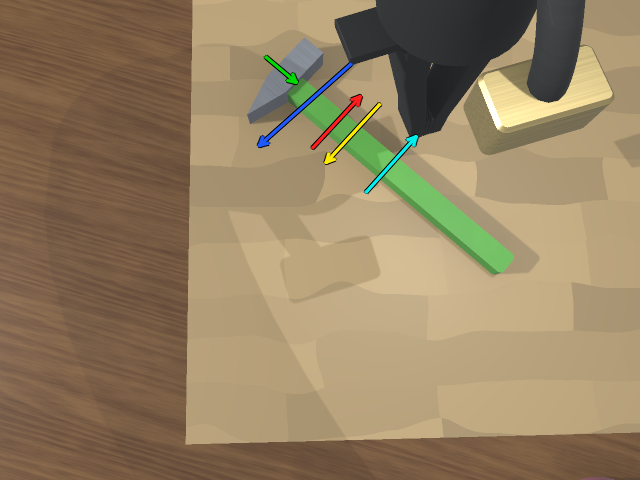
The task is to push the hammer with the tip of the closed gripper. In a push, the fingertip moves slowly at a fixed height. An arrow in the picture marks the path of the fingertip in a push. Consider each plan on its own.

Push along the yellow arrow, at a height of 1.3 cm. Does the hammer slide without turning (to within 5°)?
No.

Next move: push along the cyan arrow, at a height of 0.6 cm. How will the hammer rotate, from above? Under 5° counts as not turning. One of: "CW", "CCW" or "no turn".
CCW

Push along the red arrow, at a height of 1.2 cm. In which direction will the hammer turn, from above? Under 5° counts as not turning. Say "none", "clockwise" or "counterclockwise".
counterclockwise
